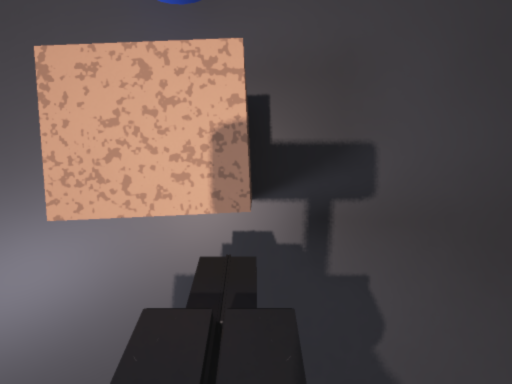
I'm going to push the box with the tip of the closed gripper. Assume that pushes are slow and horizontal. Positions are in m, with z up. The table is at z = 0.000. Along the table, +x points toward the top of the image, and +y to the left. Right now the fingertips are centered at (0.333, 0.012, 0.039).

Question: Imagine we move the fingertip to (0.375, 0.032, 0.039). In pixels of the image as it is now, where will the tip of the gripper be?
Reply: (180, 172)

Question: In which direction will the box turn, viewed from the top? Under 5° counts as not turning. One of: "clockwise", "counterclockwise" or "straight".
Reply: straight
